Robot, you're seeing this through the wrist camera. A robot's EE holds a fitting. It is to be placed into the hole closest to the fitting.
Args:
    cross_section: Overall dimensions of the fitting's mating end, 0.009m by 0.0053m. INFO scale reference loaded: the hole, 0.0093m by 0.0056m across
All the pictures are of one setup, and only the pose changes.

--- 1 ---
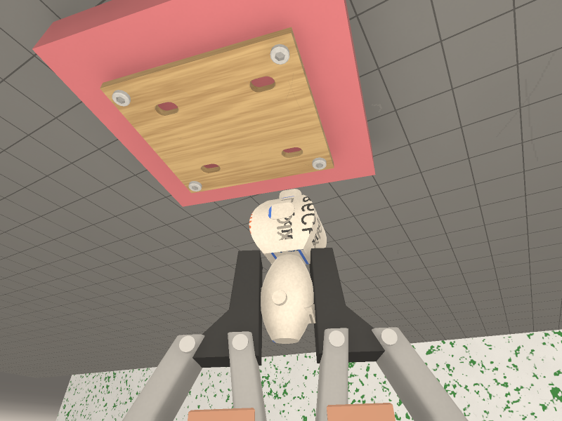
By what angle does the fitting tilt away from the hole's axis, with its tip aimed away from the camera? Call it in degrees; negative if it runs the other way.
0.0
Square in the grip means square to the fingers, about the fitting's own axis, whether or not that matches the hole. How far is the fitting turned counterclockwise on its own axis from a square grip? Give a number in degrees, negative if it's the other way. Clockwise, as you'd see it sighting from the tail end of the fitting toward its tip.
17.1
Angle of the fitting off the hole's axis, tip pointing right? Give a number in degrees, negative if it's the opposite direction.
-0.4
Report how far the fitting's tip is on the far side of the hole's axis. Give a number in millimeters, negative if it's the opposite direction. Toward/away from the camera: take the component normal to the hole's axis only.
0.0
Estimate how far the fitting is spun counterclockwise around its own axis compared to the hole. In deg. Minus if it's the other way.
0.0
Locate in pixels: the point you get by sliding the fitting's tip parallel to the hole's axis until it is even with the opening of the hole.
(292, 153)
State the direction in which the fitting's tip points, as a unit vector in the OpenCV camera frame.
[0.03, -0.82, 0.57]
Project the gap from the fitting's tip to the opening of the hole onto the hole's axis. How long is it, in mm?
22.0 mm

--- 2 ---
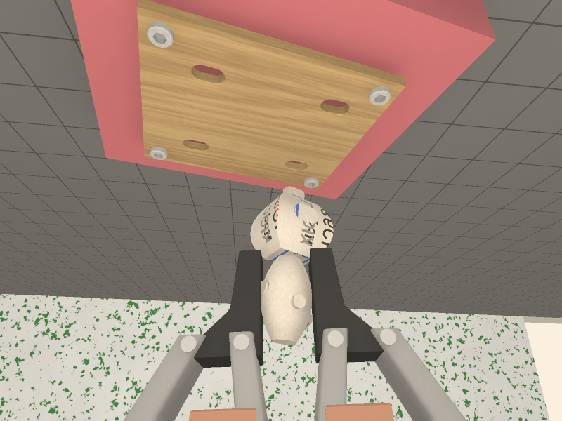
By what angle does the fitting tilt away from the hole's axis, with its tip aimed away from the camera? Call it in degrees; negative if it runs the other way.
5.9
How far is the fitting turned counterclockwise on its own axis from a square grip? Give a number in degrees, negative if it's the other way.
-32.2
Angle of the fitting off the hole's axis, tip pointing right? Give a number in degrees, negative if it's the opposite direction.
2.4
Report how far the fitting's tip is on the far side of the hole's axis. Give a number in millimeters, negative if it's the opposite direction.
2.5
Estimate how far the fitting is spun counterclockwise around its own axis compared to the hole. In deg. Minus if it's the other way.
-12.9
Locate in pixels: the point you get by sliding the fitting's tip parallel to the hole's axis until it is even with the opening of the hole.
(294, 169)
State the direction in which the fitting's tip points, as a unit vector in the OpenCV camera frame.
[0.07, -0.85, 0.52]
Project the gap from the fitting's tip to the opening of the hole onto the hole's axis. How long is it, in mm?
10.3 mm

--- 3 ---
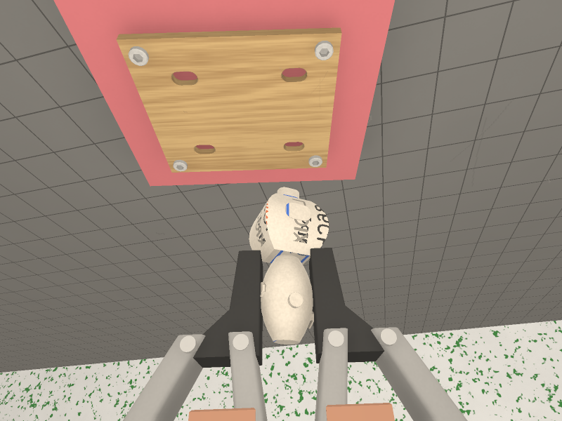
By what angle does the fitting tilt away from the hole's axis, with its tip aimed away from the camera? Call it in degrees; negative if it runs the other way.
-2.9
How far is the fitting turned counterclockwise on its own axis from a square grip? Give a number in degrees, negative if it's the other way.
-22.2
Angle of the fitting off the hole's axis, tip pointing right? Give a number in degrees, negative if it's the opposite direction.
2.7
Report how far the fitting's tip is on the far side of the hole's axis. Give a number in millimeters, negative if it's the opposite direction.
-2.3
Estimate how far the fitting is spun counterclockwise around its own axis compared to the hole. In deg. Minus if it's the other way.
-22.3
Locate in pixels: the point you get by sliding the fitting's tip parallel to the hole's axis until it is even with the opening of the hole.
(286, 143)
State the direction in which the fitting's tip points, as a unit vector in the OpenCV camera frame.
[0.01, -0.85, 0.53]
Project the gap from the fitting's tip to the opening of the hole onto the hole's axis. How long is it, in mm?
26.8 mm

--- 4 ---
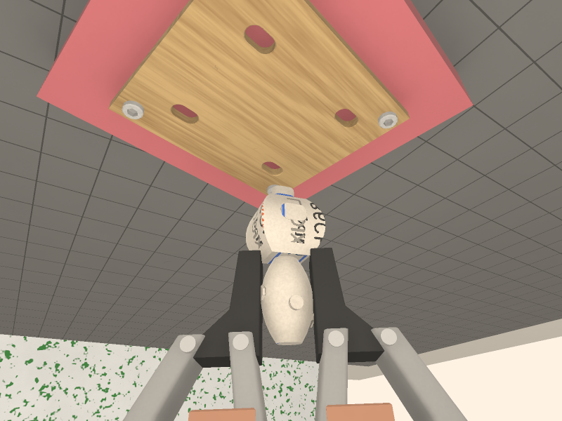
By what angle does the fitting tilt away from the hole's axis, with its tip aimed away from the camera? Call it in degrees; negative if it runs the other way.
-4.7
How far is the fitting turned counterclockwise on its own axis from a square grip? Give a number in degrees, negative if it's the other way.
-21.9
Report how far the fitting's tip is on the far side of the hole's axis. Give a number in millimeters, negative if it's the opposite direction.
3.9
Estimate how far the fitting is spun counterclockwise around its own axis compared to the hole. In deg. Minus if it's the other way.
25.1
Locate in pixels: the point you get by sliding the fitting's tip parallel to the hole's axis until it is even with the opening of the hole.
(281, 174)
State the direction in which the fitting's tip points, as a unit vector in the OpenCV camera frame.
[-0.04, -0.88, 0.48]
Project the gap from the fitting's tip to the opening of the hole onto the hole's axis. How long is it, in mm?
7.5 mm

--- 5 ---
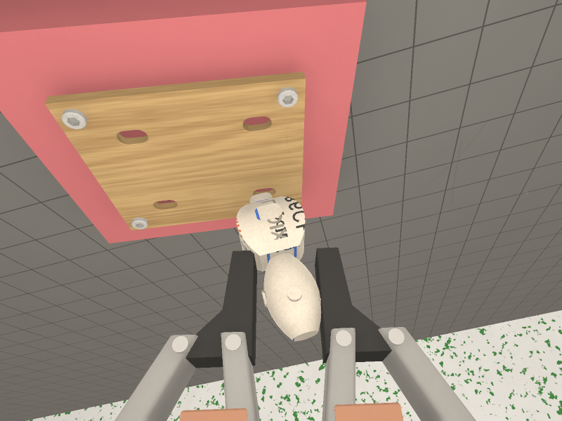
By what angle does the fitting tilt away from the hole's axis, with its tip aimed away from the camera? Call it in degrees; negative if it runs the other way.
0.8
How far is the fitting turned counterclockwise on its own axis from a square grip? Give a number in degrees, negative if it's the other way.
0.2
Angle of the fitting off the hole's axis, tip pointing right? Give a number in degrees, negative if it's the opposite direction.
-8.4
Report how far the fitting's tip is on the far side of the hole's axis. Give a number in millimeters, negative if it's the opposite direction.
-0.8
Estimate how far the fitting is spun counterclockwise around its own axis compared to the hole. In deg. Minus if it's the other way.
0.0
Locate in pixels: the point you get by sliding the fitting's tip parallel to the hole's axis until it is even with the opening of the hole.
(259, 192)
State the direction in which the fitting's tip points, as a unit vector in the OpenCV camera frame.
[-0.28, -0.77, 0.58]
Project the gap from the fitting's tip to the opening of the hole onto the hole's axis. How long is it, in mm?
2.5 mm

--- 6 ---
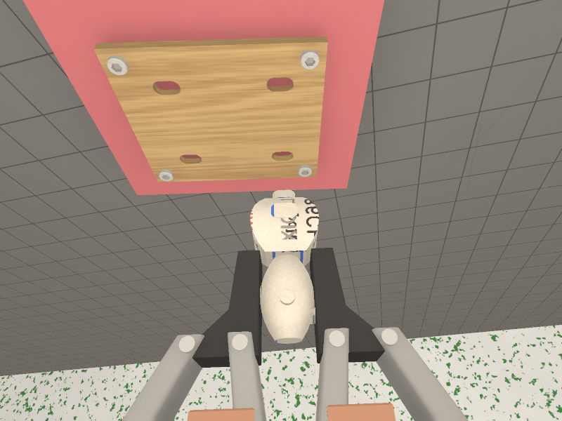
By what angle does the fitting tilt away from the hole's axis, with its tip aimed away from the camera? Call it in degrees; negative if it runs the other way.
0.0
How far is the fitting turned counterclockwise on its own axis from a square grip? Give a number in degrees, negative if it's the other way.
0.0
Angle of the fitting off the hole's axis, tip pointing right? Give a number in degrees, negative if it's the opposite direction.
0.0
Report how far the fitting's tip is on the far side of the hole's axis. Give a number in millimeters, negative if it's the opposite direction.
0.0
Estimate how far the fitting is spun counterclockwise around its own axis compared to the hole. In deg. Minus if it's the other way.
0.0
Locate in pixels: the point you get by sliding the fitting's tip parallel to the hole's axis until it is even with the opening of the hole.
(282, 156)
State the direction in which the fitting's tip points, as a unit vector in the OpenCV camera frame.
[-0.03, -0.82, 0.57]
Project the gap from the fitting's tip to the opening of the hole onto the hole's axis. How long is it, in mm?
20.3 mm

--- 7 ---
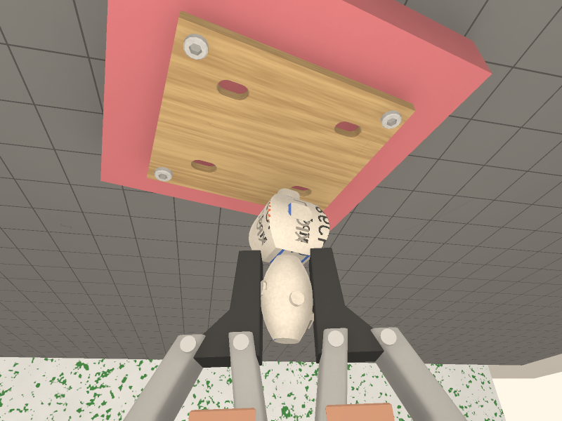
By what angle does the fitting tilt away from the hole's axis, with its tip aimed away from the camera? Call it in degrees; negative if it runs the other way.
-0.2
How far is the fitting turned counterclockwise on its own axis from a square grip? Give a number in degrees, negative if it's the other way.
-25.5
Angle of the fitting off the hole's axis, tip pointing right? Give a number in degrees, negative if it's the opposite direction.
2.6
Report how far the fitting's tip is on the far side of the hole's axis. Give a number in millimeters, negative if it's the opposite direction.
-2.2
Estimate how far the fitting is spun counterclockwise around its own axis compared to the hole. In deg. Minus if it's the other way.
-0.5
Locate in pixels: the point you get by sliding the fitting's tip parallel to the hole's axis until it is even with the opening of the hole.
(288, 189)
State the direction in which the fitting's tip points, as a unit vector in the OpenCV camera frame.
[0.02, -0.82, 0.57]
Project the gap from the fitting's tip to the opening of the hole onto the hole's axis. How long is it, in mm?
2.3 mm

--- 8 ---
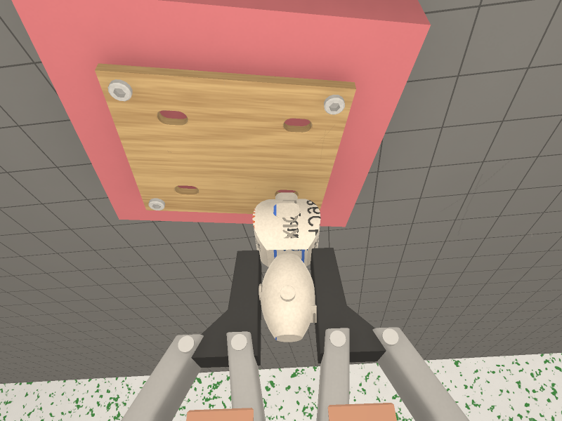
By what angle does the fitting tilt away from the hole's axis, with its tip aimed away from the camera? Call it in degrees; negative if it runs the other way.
3.1
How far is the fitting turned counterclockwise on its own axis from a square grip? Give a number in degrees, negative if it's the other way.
0.0
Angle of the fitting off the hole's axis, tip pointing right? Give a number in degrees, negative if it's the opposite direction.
0.8
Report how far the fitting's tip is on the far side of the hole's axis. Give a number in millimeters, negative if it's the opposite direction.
0.0
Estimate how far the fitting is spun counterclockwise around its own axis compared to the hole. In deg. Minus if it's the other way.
6.5
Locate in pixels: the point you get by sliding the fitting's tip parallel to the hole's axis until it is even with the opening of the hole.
(286, 194)
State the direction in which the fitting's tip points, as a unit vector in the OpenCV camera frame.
[-0.01, -0.78, 0.63]
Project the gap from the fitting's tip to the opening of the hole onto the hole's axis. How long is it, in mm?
1.0 mm
